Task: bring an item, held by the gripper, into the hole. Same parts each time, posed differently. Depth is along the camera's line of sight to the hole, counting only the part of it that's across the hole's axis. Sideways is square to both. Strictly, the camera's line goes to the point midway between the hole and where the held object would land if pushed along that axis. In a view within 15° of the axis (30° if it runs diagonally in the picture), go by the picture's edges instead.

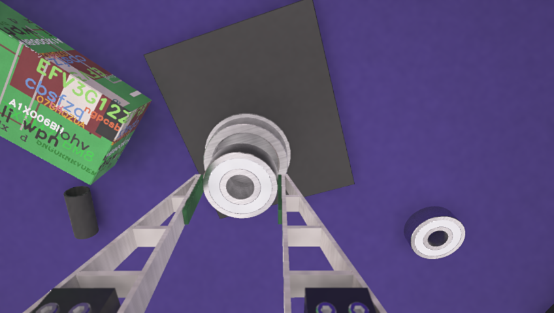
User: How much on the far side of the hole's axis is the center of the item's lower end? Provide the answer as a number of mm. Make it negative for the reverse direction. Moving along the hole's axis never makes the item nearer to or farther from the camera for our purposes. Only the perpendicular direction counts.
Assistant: 0.0
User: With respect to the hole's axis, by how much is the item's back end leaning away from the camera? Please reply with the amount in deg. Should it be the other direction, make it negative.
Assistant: 0
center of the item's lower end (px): (242,175)

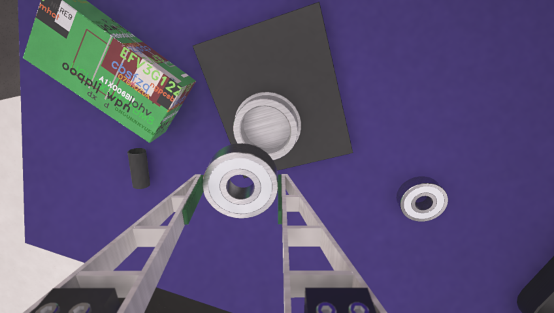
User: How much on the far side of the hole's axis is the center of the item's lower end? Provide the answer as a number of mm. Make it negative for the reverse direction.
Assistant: 2.9
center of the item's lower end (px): (242,175)

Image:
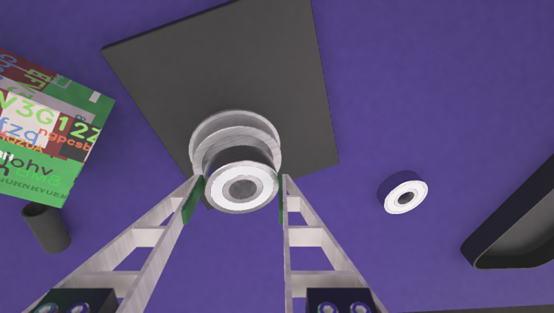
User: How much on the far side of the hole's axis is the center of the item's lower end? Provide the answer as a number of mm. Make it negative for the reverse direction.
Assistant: 0.0
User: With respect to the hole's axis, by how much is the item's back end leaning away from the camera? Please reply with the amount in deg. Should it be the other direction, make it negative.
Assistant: 3
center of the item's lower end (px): (240,173)
